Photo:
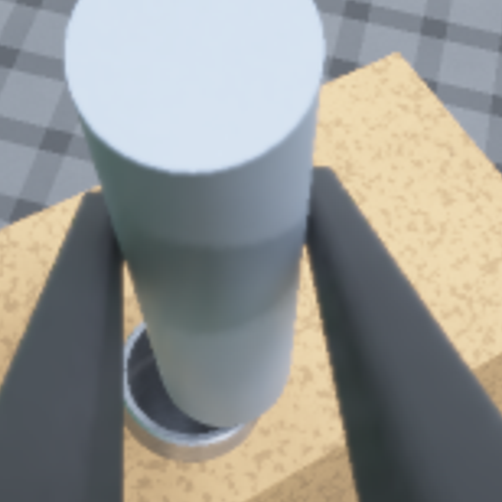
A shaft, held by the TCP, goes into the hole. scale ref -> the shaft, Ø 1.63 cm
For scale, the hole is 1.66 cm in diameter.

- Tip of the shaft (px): (225, 357)
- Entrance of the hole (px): (192, 370)
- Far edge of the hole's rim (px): (200, 311)
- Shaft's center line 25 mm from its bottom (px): (220, 310)
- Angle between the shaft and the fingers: 42.8°
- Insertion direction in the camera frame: [-0.08, 0.69, 0.72]
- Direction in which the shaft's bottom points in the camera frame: [0.01, 0.47, 0.88]
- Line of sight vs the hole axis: 26.6°
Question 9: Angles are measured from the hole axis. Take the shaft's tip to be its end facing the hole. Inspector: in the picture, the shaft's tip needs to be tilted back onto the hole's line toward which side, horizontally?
Left
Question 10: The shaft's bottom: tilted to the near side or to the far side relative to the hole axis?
Far side
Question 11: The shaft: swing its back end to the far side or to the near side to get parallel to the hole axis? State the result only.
Far side
